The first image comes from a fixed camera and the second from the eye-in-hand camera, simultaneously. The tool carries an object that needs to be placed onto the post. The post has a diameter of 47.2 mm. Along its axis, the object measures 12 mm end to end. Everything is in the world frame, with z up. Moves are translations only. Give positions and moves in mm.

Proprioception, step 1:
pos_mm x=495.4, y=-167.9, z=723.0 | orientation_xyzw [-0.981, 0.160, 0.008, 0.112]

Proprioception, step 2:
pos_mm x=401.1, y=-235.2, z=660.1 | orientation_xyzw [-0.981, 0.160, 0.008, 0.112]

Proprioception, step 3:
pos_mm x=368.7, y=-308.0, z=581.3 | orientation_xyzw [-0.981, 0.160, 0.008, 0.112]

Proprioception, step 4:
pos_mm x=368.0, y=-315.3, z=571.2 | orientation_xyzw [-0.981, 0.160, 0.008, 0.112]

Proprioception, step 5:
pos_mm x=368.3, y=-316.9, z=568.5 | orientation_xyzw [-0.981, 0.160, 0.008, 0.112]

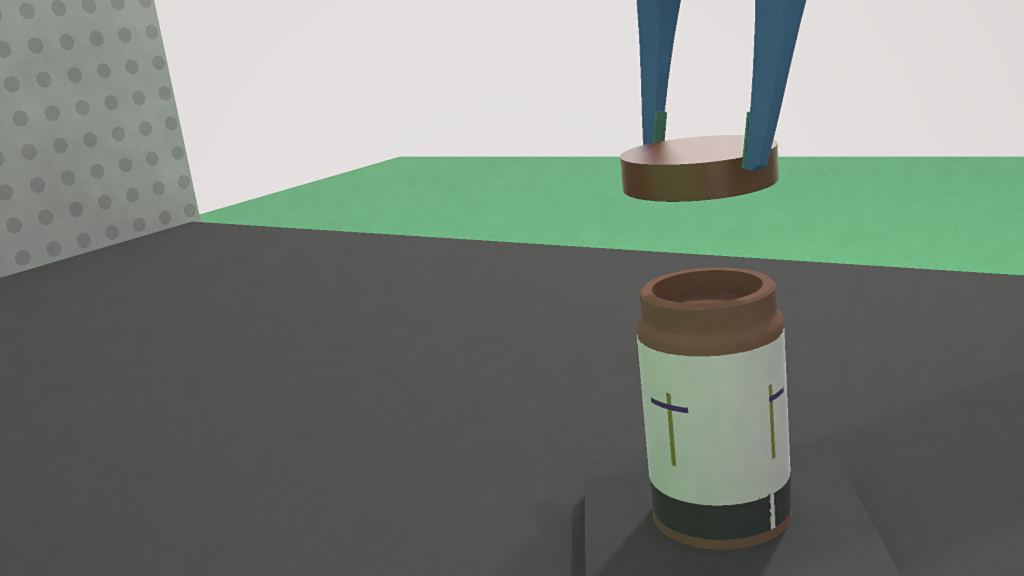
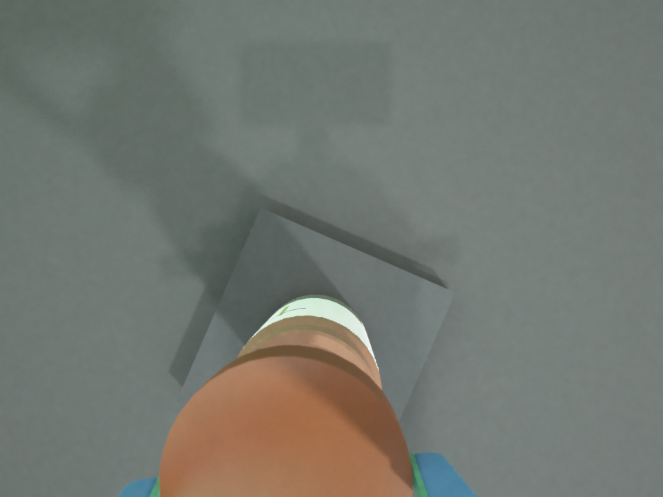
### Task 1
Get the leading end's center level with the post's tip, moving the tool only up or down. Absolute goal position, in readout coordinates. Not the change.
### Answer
x=368.3, y=-316.9, z=531.9

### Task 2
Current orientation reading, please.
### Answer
[-0.981, 0.160, 0.008, 0.112]

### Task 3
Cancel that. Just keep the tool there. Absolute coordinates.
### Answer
x=368.3, y=-316.9, z=568.5
